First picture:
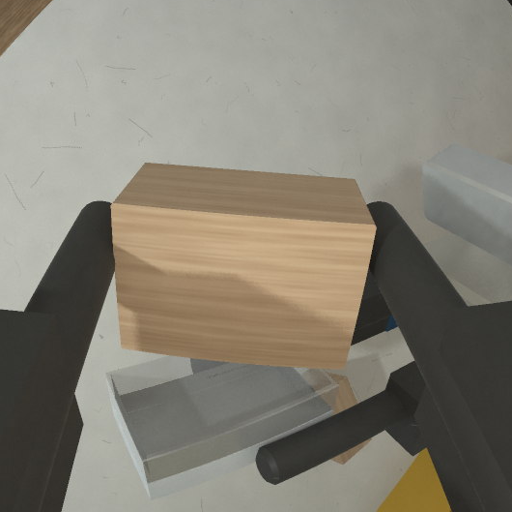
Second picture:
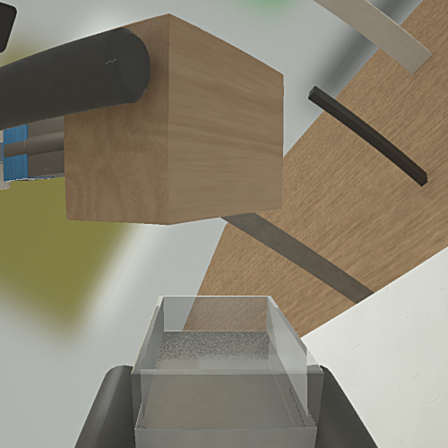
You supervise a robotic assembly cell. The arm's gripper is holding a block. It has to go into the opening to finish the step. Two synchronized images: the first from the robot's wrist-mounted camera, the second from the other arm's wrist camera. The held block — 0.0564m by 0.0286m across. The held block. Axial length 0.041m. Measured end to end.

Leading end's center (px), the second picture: [188, 211]
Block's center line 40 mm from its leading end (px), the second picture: [188, 58]

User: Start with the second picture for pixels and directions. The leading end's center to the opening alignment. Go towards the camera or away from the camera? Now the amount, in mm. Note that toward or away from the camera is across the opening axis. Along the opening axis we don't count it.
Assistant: Away, 0.6 mm

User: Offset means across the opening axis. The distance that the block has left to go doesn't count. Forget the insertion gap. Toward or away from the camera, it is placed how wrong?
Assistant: Too much toward the camera
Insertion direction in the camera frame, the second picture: [0.00, 0.96, 0.29]

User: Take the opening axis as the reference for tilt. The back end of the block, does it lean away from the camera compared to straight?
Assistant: No

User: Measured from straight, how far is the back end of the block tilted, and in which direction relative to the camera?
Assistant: 3°, toward the camera
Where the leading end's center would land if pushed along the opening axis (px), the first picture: [234, 399]
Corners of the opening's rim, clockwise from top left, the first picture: [110, 374], [275, 324], [332, 383], [146, 455]

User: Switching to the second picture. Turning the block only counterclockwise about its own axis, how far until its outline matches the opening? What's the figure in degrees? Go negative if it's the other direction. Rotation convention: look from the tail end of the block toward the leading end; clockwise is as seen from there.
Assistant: +32
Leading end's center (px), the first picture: [236, 328]

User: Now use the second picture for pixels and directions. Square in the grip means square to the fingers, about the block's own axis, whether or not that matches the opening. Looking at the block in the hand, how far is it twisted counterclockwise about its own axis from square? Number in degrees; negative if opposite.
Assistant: -7
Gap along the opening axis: 29.8 mm
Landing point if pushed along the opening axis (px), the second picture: [188, 323]
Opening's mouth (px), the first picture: [220, 382]
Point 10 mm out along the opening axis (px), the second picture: [221, 287]
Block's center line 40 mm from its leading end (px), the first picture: [246, 193]
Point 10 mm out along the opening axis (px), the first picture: [220, 361]
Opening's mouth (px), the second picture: [220, 323]
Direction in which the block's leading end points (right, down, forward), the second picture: [0.00, 0.94, 0.33]
